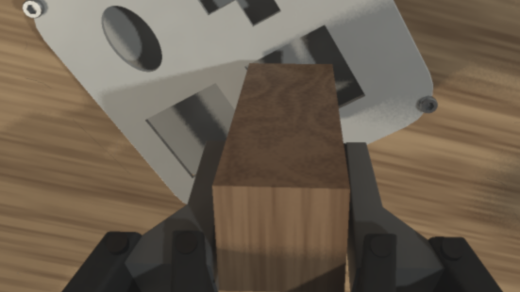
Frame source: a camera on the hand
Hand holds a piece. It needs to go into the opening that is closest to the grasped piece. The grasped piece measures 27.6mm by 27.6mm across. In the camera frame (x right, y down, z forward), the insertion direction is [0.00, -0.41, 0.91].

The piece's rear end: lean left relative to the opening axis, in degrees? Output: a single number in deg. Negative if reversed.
+2
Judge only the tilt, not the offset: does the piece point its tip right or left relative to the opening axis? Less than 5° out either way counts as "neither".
neither
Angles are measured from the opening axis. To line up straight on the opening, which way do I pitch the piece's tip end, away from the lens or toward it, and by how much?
Toward the lens, 4°
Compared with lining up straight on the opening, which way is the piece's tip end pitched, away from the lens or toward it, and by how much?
Away from the lens, 4°
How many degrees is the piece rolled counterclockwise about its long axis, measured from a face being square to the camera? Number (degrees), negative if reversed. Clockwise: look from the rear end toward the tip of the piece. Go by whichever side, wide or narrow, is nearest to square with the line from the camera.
+3
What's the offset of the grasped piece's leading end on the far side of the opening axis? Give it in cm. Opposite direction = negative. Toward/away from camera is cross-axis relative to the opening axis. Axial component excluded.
+0.3
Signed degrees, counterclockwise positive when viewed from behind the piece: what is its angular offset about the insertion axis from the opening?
-29
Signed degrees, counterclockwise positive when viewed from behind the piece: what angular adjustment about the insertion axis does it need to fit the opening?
+29
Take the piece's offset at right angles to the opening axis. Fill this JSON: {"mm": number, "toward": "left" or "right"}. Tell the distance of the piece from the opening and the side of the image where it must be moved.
{"mm": 6, "toward": "right"}
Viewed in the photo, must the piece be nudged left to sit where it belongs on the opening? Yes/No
No
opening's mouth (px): (306, 81)
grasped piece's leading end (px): (290, 101)
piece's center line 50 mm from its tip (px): (284, 191)
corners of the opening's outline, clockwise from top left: (244, 66), (324, 24), (365, 95), (289, 132)
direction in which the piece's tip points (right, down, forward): [0.05, -0.34, 0.94]
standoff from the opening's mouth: 0.7 cm
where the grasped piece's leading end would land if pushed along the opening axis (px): (290, 90)
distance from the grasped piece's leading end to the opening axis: 0.7 cm
